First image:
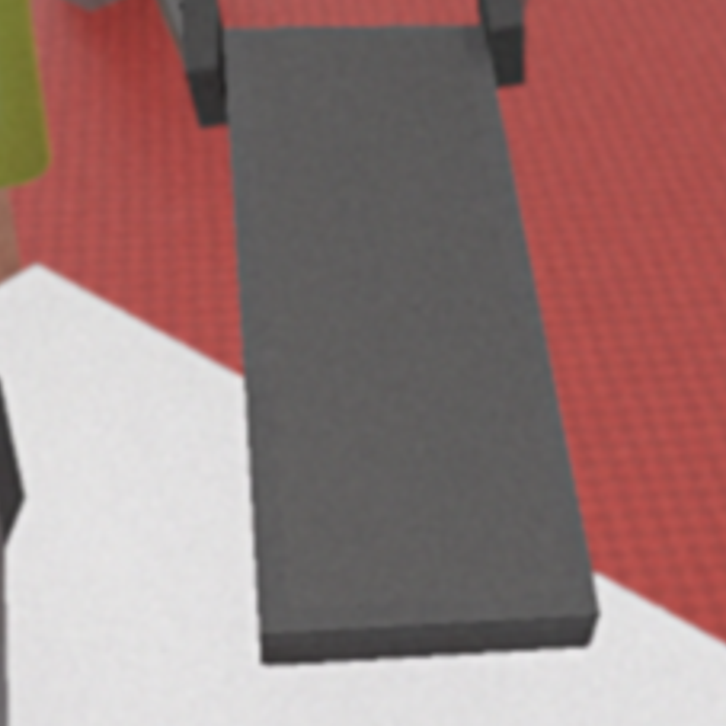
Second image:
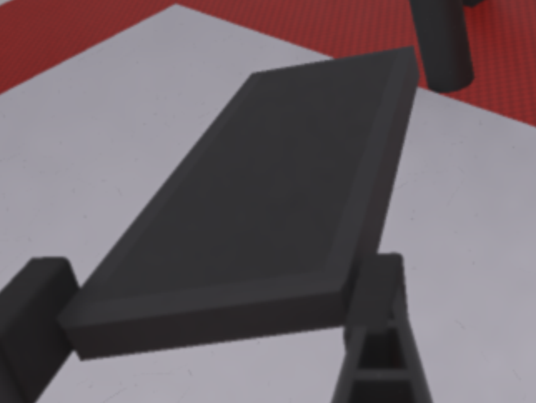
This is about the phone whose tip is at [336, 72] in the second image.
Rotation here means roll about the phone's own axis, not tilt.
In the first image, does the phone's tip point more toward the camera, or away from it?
Toward

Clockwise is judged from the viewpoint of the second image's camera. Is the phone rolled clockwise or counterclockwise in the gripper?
Counterclockwise

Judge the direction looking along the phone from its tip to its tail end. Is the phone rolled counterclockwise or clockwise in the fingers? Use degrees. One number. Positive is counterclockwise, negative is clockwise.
-8

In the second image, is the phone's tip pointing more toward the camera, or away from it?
Away
